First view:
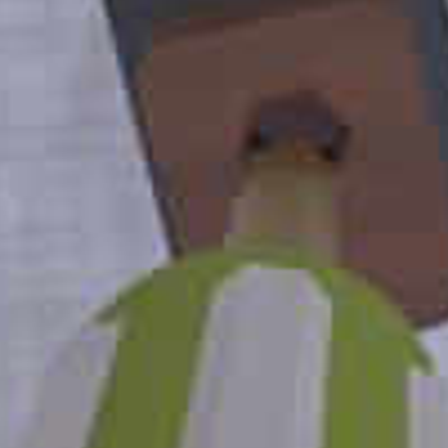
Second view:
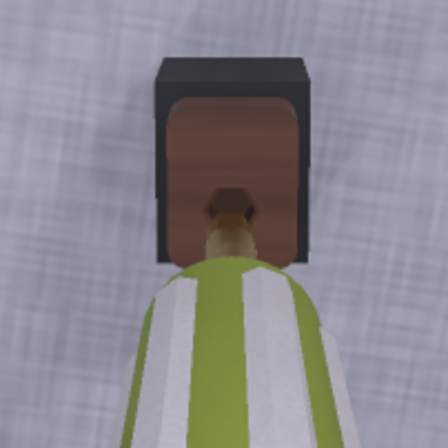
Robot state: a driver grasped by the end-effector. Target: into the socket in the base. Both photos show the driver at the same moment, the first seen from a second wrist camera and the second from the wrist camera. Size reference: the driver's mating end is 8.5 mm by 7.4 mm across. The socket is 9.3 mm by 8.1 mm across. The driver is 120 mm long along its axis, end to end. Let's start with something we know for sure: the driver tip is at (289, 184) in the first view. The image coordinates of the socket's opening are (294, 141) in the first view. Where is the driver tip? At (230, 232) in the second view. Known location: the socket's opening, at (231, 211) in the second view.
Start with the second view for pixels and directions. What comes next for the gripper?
It's lined up and straight, so push it straight in.
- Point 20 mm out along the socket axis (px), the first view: (286, 211)
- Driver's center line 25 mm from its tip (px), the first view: (274, 286)
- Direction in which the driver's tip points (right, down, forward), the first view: [0.01, -0.16, 0.99]
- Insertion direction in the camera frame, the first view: [0.01, -0.16, 0.99]
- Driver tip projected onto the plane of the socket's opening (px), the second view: (230, 212)
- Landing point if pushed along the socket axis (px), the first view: (295, 140)
